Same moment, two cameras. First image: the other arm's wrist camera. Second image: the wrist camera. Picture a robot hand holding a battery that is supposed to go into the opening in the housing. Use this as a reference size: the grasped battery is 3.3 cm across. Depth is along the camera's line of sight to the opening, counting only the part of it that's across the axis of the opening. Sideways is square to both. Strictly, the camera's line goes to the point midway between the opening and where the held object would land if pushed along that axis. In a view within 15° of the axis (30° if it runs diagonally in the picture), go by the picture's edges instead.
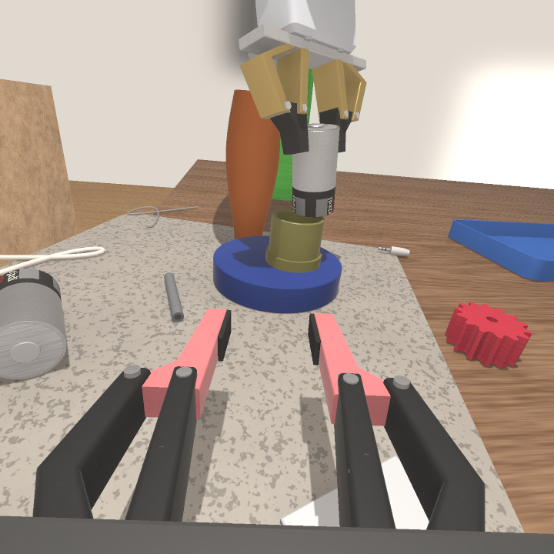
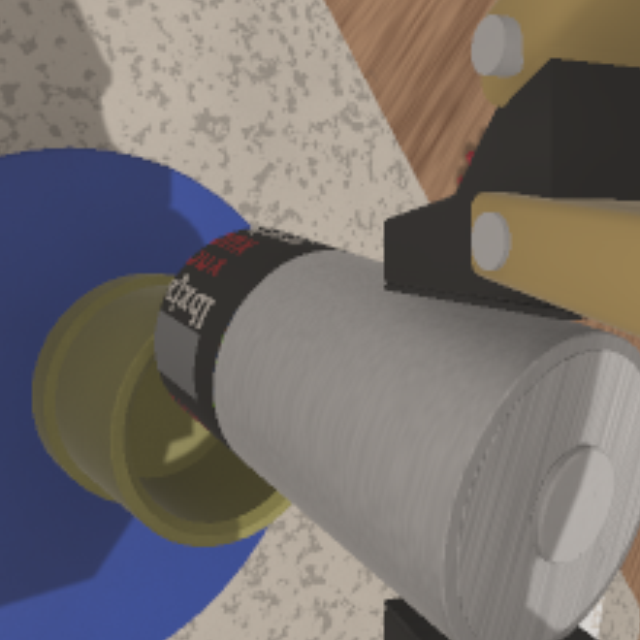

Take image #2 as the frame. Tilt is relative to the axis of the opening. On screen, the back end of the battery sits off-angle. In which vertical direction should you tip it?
Up

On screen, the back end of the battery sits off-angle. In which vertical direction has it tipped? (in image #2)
Down

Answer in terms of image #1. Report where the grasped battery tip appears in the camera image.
(312,209)

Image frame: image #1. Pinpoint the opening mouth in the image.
(298,216)

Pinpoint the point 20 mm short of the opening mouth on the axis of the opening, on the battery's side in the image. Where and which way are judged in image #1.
(301,190)

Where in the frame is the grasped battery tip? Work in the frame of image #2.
(249,326)

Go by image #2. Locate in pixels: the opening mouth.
(233,419)

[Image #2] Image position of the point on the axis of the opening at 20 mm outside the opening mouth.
(300,448)

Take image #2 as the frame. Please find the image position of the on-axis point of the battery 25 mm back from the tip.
(341,376)

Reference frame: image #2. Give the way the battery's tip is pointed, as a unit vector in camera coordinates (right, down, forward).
[-0.58, -0.17, 0.79]

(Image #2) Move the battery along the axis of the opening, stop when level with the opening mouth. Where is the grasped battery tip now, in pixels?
(238,324)

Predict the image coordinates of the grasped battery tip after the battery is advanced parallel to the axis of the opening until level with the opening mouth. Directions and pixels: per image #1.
(312,213)

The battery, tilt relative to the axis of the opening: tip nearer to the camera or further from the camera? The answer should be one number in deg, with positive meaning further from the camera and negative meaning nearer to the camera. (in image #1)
8

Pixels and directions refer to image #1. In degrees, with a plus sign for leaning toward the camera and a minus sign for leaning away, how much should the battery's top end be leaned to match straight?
-8°
